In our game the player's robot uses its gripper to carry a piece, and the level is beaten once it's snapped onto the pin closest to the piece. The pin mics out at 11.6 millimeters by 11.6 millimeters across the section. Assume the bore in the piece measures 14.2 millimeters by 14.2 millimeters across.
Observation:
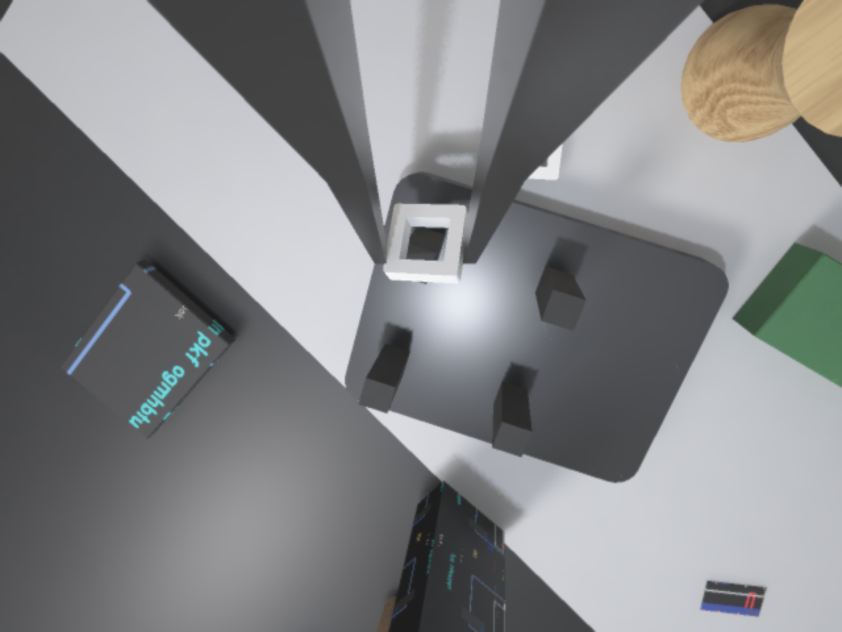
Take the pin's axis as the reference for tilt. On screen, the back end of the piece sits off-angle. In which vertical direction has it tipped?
Up
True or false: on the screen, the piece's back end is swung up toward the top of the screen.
True
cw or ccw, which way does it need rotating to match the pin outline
cw
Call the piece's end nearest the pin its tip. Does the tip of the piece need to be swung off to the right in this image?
No.
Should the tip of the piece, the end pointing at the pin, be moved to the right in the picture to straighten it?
No
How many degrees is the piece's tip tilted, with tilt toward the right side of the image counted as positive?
7°
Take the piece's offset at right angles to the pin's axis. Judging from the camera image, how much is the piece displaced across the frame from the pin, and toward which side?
6.1 mm toward the right
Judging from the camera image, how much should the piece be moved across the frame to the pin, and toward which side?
6.1 mm toward the left
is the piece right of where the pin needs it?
yes
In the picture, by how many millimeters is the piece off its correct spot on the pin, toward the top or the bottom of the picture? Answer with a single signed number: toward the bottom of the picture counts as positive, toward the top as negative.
-7.6 mm
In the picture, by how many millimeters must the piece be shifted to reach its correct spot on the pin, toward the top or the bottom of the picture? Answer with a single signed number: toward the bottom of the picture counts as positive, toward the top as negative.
+7.6 mm
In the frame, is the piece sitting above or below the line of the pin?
Above
